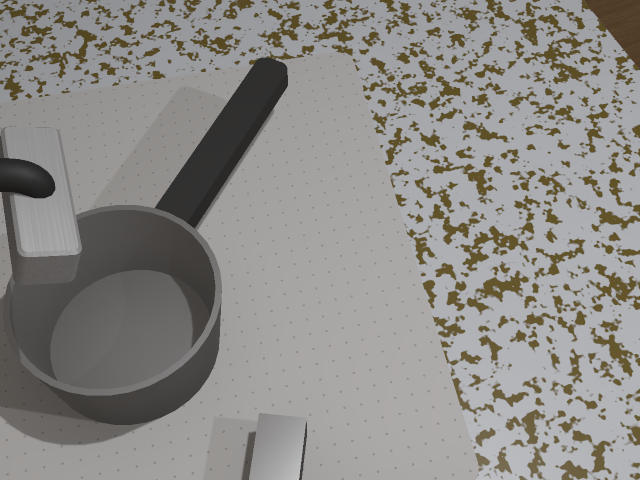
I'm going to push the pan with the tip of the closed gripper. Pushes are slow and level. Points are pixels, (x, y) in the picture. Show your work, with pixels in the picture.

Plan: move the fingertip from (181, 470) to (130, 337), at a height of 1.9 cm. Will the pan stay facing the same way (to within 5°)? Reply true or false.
Center of mass: (135, 309)
Looking along the push, its line passes 0.8 cm left of the center of mass.
Pushing on the left turns it clockwise.
Answer: false
